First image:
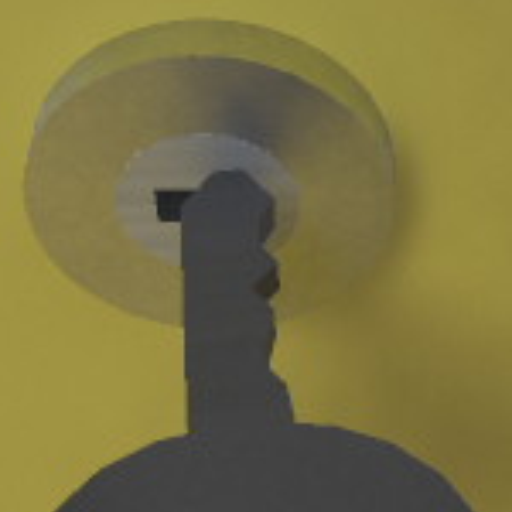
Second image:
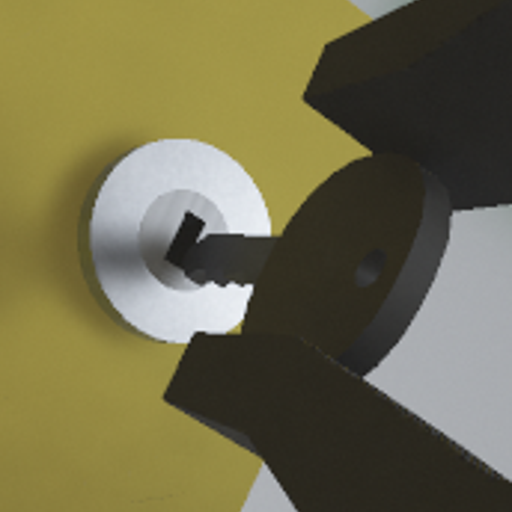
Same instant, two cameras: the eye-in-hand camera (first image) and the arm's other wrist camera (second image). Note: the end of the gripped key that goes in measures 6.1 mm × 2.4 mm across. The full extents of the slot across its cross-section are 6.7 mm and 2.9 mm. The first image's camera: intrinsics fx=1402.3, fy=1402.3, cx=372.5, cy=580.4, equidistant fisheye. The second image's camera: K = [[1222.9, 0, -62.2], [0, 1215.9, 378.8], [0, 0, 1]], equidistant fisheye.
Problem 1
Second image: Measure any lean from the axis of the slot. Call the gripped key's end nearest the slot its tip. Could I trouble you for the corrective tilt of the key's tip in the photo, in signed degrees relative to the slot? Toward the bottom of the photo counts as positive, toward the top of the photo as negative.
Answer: +4°
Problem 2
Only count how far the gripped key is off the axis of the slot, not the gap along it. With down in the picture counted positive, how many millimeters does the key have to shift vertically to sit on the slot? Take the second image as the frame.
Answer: -2.5 mm
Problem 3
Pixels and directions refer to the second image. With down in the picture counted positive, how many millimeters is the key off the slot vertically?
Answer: 2.5 mm
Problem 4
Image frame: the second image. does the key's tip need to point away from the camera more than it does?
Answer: no
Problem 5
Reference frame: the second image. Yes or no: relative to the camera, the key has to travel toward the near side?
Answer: Yes
